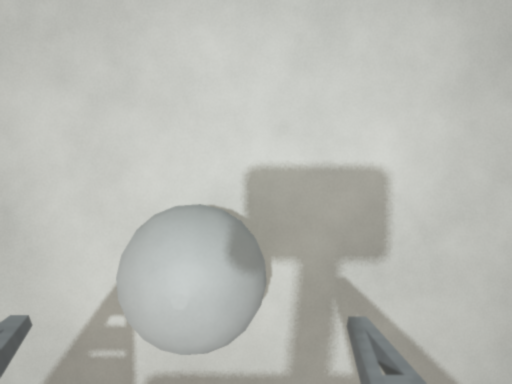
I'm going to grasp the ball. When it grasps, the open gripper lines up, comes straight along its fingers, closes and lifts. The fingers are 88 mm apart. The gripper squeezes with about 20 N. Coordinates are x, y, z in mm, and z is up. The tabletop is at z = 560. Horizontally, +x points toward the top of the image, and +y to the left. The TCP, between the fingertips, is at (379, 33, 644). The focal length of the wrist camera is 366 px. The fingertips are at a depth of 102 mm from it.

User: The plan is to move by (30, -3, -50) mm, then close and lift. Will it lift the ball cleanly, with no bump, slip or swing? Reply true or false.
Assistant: false
